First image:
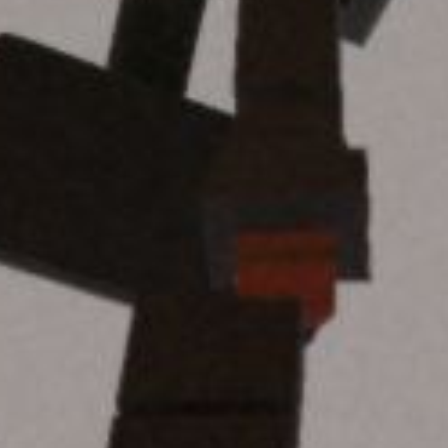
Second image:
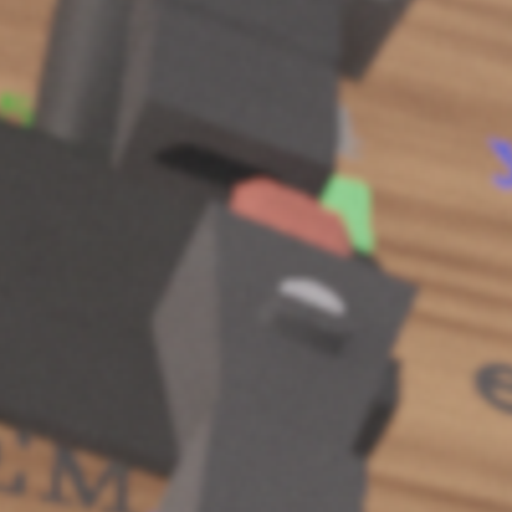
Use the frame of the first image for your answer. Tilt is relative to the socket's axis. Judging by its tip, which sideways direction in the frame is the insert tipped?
Right
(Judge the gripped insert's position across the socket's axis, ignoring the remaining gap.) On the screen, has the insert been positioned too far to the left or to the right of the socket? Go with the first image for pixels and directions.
It has been positioned too far to the right.
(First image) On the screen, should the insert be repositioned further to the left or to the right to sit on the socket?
It should be repositioned further to the left.
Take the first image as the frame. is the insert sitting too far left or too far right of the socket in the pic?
too far right
